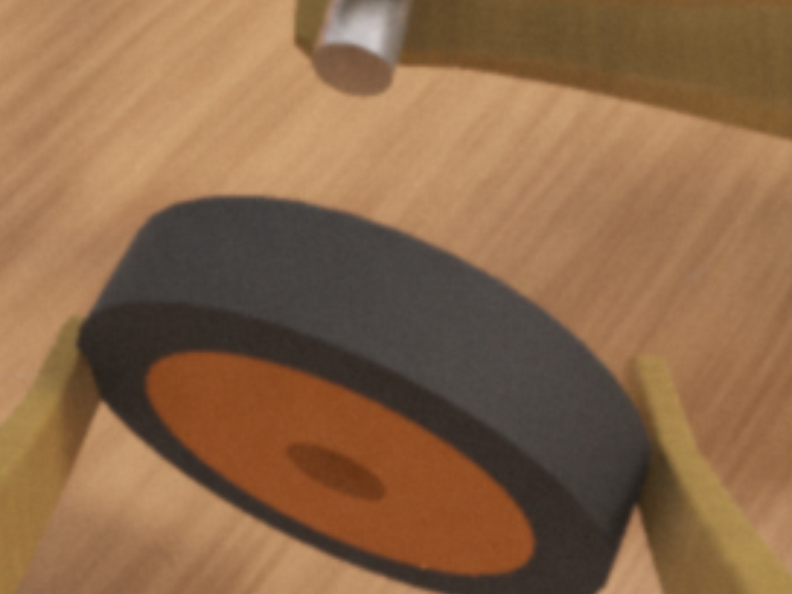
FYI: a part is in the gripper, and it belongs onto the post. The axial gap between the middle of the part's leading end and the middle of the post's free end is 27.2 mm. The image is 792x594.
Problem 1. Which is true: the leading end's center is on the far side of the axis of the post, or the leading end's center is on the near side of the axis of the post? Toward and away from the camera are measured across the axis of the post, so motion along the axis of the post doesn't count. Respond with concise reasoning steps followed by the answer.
Leading end at (385, 368), post at (352, 70)
Gap along the axis ≈ 27.2 mm
Pushed straight on, it lands at (444, 131)
Its miss has a component of 34.2 px to the far side
Scale that way ≈ 6.0 px/mm
Offset = 34.2 / 6.0 = 5.7 mm
=> Far side
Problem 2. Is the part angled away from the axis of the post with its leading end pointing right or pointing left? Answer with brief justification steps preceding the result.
Leading end at (385, 368)
10 mm back along its center line: (341, 459)
If it were straight, that would be at (361, 466)
The difference has a component of 20.4 px left
At about 11.14 px/mm, that's 20.4 / 11.14 = 1.8 mm
Its rear end leans asin(1.8 / 10) = 10° that way, so its leading end points right
=> Right
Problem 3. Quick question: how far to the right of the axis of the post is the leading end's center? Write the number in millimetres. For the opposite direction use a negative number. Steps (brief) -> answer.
Leading end at (385, 368), post at (352, 70)
Gap along the axis ≈ 27.2 mm
Pushed straight on, it lands at (444, 131)
Its miss has a component of 105.4 px right
Scale that way ≈ 10.09 px/mm
Offset = 105.4 / 10.09 = 10.4 mm
=> 10.4
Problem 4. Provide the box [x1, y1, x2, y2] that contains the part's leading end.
[135, 188, 652, 508]
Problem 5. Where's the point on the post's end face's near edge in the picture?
(357, 44)
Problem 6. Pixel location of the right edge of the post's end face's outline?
(392, 81)
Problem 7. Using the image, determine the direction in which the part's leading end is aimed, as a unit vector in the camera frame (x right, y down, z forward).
[0.39, -0.82, 0.41]
